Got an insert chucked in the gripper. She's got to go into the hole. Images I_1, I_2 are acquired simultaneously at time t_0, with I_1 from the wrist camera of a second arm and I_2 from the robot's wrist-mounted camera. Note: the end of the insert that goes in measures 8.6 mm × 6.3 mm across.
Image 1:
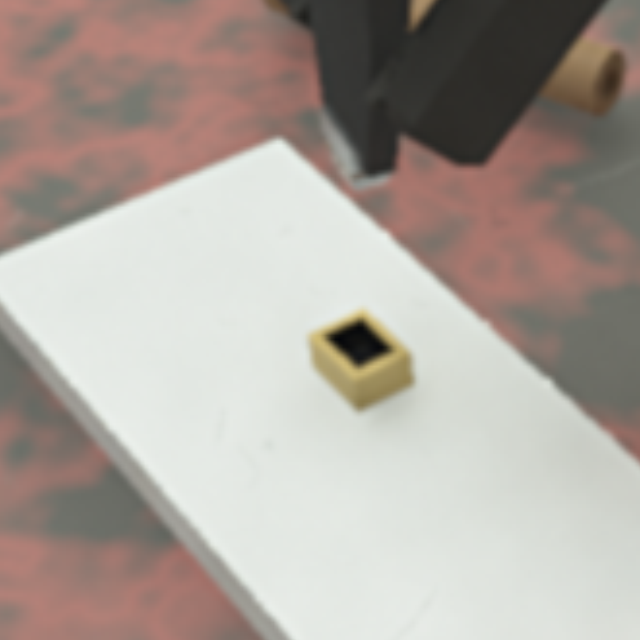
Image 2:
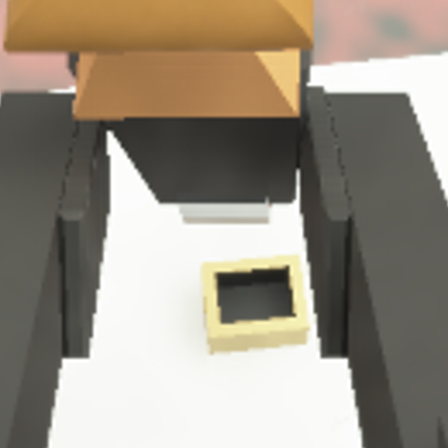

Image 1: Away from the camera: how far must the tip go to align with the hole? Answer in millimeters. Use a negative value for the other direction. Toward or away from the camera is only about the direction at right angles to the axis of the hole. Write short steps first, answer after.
Image 1: tip at [360, 172], hole at [359, 343]
Image 2: tip at [231, 205], hole at [254, 295]
Let g be the gap along the axis, d the offset away from image 1's camera, and s the offset to the right in image 1
s ≈ 2.8 mm
In image 1 it looks 20.8 mm out along the axis: 0.75 g + 0.66 d = 20.8
In image 2 it looks -3.0 mm across the axis (right is positive): 0.95 d - 0.31 s = -3.0
Solving: g = 29.7 mm, d = -2.2 mm
Answer: 2.2
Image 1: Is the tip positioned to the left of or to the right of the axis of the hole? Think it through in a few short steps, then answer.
Tip at [360, 172], hole at [359, 343]
Gap along the axis ≈ 29.8 mm
Pushed straight in, it lands at [380, 352]
Its miss has a component of 20.5 px to the right
Scale that way ≈ 7.37 px/mm
Offset = 20.5 / 7.37 = 2.8 mm
Answer: Right
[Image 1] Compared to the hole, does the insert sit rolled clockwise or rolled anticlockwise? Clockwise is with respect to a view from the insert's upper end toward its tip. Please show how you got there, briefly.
Across its tip, its midline runs from [345, 177] to [375, 168]
Matched to the hole, that would run from [346, 178] to [374, 166]
So it's rolled about 9° clockwise
Answer: Clockwise
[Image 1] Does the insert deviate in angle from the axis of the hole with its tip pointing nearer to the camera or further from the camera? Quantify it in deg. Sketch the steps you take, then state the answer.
If it were straight, the insert would be seen about 54° from end-on
It's seen about 48° from end-on
Its upper end leans 54 - 48 = 6° nearer to the camera, so its tip points further from the camera
Answer: Further, 6°
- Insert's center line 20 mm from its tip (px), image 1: [356, 40]
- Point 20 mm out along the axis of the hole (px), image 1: [344, 226]
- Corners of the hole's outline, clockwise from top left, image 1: [321, 335], [361, 316], [397, 350], [357, 370]
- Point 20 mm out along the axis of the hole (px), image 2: [259, 228]
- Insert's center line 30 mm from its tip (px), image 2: [196, 69]
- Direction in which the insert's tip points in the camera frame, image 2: [0.11, 0.50, 0.86]
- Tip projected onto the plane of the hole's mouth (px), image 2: [227, 308]
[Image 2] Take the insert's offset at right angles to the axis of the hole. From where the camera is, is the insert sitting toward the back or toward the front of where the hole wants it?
front
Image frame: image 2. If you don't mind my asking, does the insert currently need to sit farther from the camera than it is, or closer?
farther
